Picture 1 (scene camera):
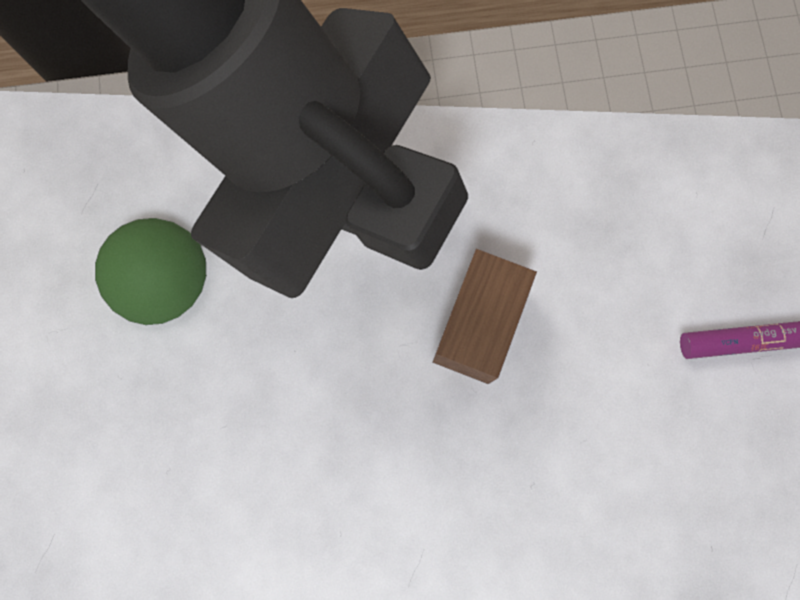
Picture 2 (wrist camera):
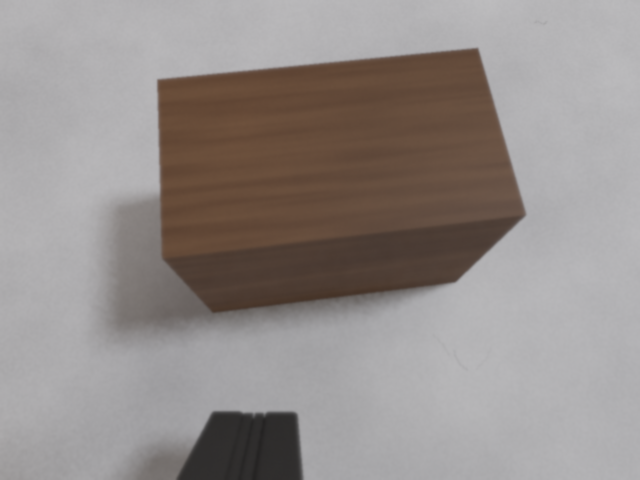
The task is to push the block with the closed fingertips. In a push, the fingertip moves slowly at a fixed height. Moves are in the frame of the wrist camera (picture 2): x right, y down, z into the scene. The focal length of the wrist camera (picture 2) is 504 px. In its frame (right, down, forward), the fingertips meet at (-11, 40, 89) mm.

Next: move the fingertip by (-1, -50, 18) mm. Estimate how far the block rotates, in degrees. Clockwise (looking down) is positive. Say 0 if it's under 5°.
32
